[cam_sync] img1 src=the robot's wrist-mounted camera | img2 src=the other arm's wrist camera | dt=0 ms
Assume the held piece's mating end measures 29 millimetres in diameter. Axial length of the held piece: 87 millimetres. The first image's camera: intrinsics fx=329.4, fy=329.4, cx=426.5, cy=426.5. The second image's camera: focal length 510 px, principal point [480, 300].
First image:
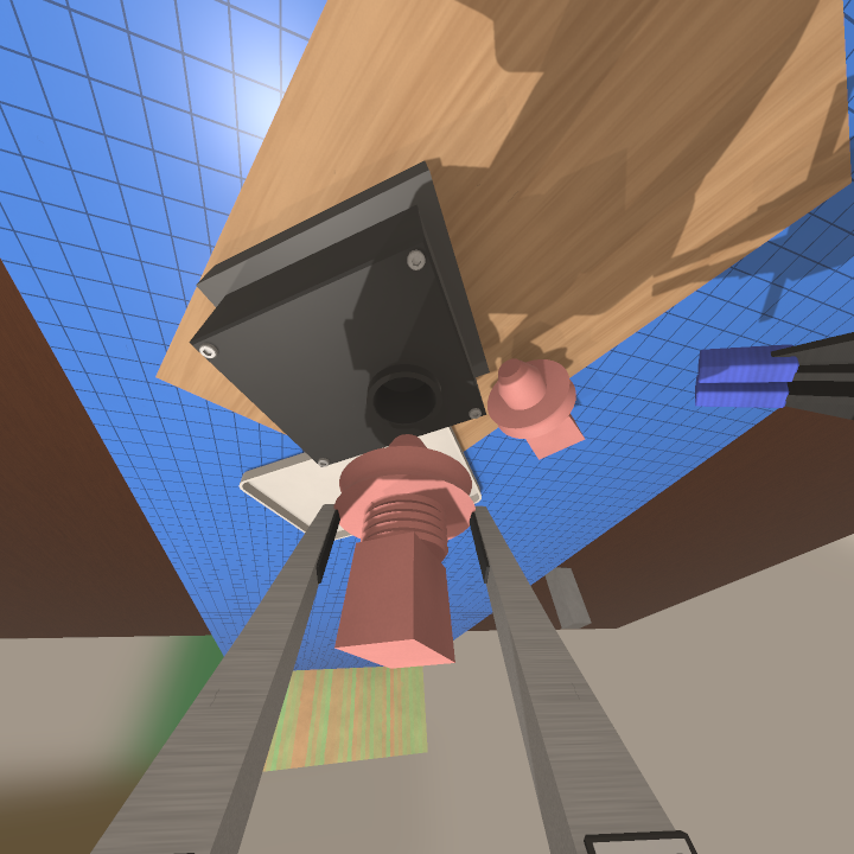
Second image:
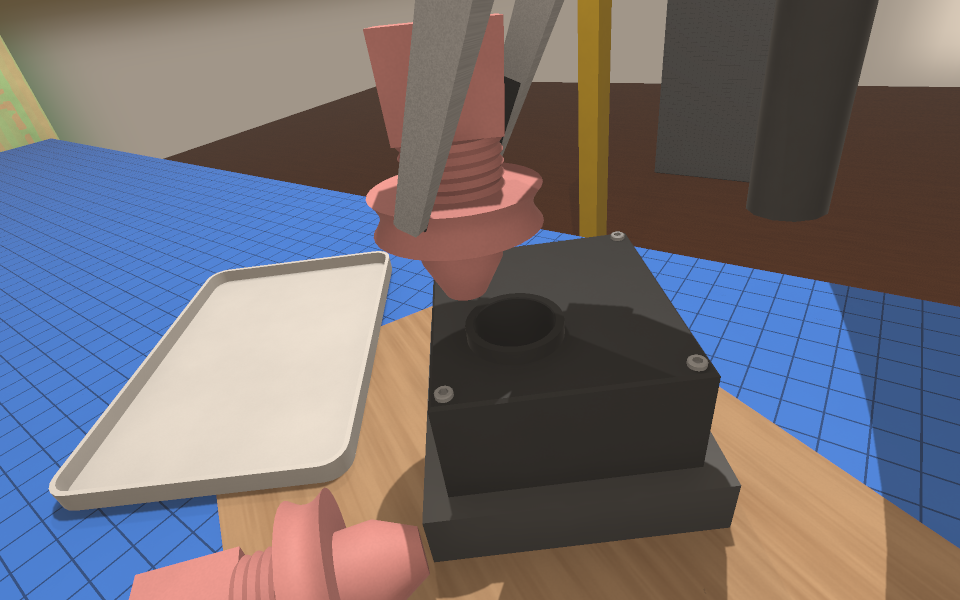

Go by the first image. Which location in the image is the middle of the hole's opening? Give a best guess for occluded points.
[405, 402]
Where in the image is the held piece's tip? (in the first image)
[407, 444]
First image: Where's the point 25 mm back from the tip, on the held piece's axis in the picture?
[406, 487]
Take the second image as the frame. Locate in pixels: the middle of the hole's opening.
[514, 320]
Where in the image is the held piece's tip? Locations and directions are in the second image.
[466, 290]
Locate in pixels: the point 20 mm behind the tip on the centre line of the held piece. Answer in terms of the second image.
[460, 240]
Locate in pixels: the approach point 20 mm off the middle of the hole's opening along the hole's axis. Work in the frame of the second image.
[509, 274]
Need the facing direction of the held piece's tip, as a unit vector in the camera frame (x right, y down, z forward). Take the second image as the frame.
[0.09, 0.86, 0.50]
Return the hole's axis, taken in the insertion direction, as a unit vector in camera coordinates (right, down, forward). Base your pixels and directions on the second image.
[0.12, 0.83, 0.55]
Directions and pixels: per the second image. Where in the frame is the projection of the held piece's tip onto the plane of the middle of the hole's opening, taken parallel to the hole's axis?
[470, 316]
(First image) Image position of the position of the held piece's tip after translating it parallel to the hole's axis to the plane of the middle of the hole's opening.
[406, 427]
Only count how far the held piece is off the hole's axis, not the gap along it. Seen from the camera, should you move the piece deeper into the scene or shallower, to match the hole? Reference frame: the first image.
Shallower
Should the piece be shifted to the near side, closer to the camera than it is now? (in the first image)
Yes
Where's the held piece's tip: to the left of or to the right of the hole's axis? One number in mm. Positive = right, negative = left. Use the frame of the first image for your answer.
0.2
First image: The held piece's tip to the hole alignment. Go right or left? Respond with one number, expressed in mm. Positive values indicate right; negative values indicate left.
-0.2
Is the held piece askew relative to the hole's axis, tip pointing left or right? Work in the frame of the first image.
Right
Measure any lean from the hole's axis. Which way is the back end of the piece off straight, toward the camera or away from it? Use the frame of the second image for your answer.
Away from the camera, by 3.4°.
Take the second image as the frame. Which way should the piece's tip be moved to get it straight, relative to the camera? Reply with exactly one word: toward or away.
away
